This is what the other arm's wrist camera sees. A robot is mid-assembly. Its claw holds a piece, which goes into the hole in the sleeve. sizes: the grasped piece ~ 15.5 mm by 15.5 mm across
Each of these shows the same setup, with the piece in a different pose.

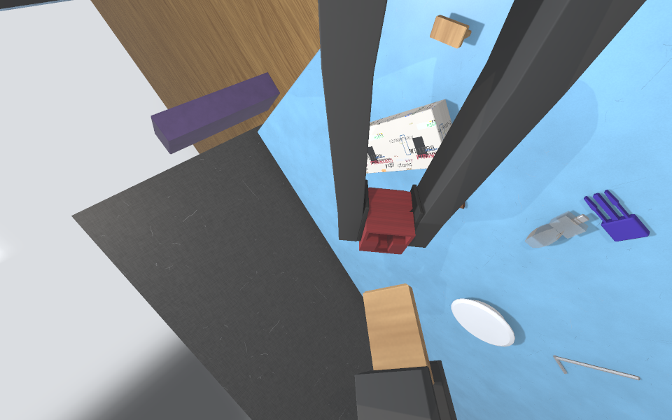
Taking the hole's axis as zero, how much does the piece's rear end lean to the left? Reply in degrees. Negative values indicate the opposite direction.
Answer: -9
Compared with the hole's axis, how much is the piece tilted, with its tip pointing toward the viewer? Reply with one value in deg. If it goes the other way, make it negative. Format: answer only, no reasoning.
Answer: 5
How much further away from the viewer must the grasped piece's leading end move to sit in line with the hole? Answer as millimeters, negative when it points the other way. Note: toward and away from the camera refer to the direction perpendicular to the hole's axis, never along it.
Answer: 12.8
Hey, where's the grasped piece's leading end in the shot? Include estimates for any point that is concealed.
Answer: (391, 290)
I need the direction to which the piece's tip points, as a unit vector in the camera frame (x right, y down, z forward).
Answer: [-0.10, -0.87, 0.48]
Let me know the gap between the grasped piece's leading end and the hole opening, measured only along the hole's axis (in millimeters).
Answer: 23.8 mm

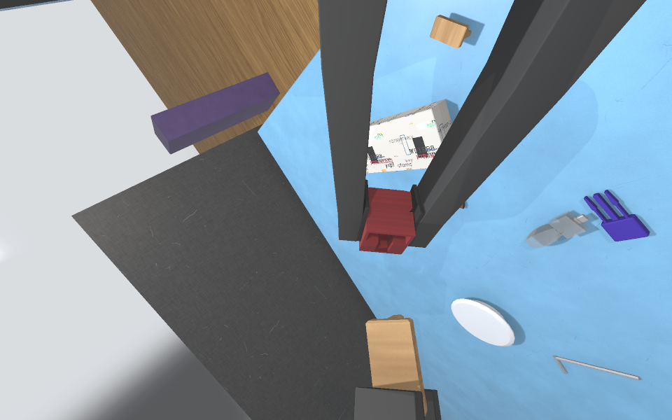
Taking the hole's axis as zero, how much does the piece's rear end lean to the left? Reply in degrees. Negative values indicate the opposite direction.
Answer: -6
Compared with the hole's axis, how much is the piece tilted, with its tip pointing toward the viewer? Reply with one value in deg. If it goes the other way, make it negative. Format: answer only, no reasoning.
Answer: 17
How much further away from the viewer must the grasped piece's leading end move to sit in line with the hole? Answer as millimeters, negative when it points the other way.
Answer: 3.0
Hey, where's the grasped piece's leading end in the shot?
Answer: (392, 317)
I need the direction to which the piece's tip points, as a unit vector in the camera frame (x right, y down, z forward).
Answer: [-0.09, -0.95, 0.28]
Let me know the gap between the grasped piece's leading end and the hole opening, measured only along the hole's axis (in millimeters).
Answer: 30.9 mm

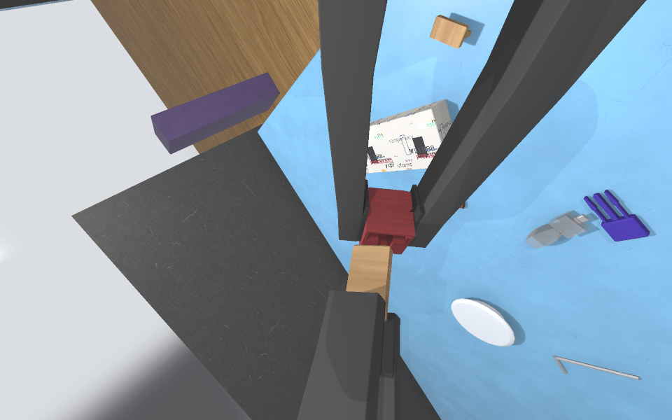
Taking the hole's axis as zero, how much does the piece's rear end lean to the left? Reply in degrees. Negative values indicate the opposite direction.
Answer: 7
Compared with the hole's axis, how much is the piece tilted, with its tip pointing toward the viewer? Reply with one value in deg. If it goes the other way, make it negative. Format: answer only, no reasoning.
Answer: 5
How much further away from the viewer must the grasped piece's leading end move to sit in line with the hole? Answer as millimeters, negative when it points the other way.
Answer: 1.1
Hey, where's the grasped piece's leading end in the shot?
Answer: (376, 250)
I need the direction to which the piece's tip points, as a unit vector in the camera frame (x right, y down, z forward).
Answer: [0.18, -0.88, 0.43]
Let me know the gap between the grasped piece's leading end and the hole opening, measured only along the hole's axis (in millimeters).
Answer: 3.8 mm

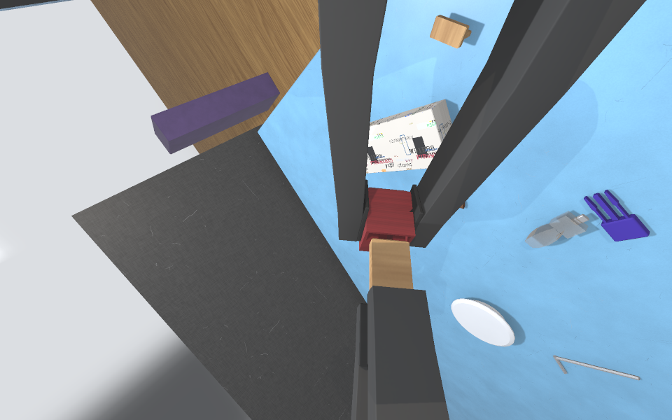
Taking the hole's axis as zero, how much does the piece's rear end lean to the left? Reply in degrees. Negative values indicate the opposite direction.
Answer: 0
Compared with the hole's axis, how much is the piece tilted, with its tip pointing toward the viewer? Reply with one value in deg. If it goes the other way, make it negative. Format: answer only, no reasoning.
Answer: 0
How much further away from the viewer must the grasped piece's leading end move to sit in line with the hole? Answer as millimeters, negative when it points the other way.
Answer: 0.2
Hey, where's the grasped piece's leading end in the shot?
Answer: (385, 246)
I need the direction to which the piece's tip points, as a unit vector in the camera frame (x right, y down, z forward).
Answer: [0.07, -0.84, 0.53]
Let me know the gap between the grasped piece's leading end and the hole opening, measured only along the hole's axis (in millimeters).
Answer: 1.5 mm

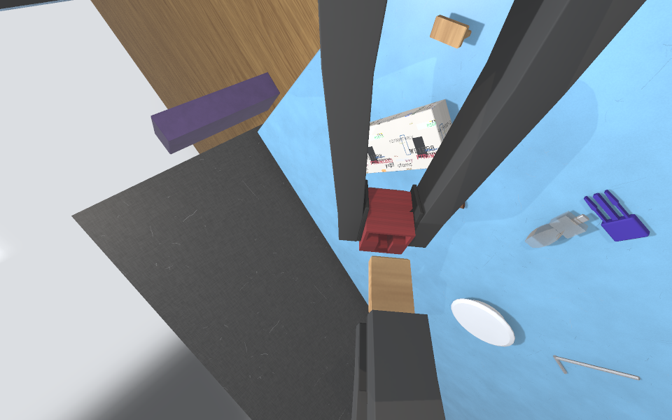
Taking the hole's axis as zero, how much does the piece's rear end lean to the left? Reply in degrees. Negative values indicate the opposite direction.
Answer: 0
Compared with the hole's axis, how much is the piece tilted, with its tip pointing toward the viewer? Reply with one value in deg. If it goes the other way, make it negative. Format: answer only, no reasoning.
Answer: 0
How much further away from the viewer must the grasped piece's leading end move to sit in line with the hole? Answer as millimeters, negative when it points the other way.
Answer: 0.0
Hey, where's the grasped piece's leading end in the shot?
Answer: (385, 263)
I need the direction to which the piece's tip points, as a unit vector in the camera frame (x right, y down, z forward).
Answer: [0.07, -0.85, 0.53]
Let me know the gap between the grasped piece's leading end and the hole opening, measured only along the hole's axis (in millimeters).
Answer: 9.0 mm

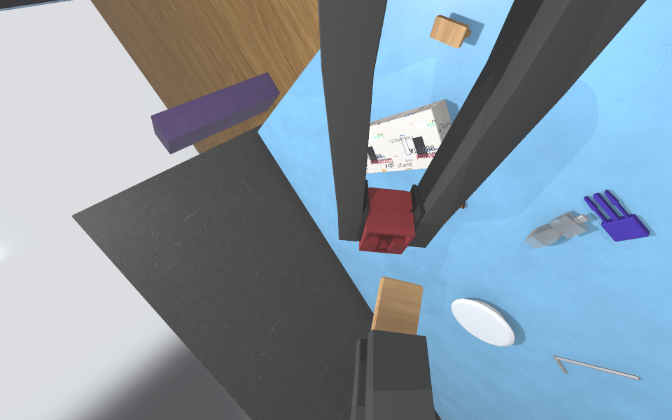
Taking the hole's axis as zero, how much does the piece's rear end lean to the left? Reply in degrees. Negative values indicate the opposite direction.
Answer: 13
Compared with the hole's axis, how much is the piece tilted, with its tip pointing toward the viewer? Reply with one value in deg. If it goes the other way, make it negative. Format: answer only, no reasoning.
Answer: 16
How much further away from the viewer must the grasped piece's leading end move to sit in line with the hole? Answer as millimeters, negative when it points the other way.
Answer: -1.8
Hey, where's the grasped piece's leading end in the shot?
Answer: (398, 280)
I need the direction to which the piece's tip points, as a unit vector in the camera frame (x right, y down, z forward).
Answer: [0.23, -0.94, 0.23]
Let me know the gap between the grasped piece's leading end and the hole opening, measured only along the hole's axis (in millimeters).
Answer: 15.7 mm

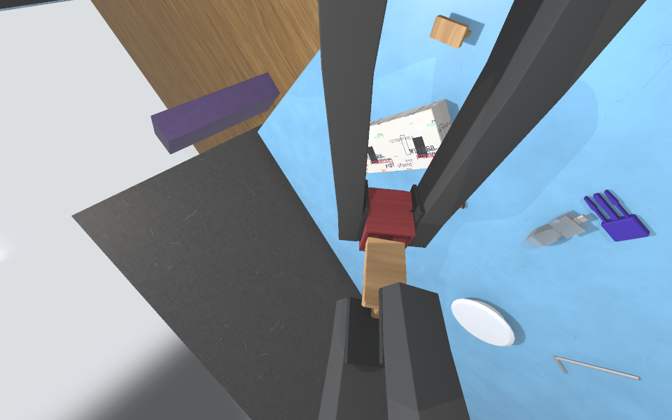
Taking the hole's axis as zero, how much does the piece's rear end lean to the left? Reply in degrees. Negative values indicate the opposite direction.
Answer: 2
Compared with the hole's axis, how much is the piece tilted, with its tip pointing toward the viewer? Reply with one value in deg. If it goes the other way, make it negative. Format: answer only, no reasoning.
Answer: -8
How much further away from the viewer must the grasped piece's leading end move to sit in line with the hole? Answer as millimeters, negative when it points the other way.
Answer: -1.0
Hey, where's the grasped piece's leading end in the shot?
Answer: (381, 247)
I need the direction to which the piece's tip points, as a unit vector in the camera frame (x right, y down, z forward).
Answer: [0.13, -0.77, 0.63]
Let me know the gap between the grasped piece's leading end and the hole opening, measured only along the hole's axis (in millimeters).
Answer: 1.5 mm

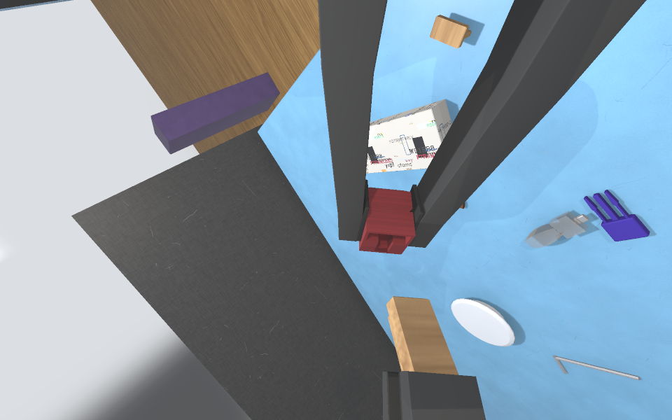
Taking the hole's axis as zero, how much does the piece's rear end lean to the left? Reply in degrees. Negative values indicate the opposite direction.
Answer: -12
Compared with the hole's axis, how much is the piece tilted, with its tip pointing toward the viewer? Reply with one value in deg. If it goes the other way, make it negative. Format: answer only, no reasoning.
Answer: -13
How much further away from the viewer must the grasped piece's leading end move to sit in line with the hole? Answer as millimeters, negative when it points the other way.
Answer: -1.3
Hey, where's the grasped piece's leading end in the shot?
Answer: (401, 306)
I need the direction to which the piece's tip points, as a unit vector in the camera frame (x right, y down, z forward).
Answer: [-0.10, -0.68, 0.73]
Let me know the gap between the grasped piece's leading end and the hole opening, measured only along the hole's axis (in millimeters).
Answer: 26.0 mm
